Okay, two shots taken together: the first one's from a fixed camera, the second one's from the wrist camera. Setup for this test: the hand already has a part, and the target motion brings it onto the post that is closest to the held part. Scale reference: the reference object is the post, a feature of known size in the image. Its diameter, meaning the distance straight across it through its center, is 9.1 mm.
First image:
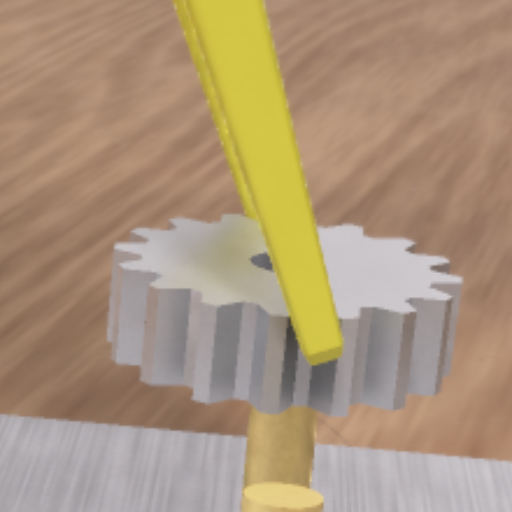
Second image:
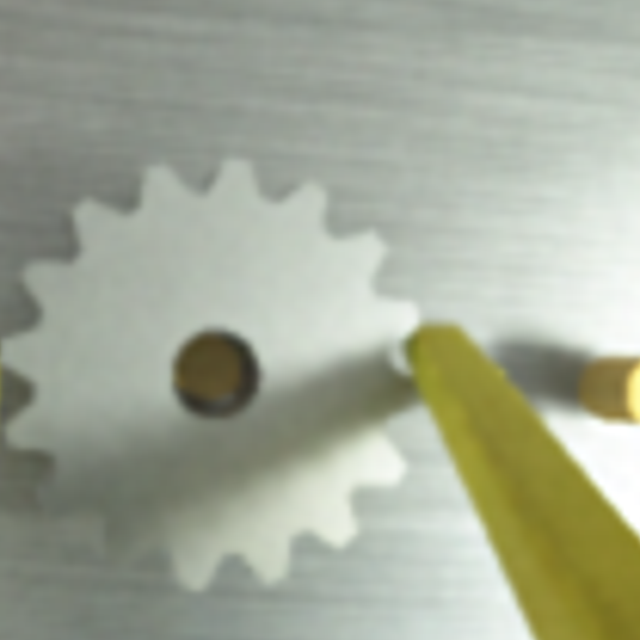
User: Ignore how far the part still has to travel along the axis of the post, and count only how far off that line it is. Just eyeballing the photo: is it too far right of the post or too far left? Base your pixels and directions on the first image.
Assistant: It's too far left.

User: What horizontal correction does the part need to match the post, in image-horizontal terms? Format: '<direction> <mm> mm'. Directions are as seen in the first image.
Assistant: right 1.7 mm

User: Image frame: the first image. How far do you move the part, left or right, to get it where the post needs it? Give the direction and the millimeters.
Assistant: 1.7 mm right

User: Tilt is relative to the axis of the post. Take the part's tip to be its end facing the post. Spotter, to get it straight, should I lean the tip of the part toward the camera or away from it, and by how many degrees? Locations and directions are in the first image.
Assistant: Toward the camera, 5°

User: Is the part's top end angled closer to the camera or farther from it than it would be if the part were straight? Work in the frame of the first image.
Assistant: It's angled closer to the camera.

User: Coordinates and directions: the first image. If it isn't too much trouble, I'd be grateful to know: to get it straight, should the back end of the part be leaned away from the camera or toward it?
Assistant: Away

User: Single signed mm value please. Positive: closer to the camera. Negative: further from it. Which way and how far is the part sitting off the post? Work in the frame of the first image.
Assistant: -1.5
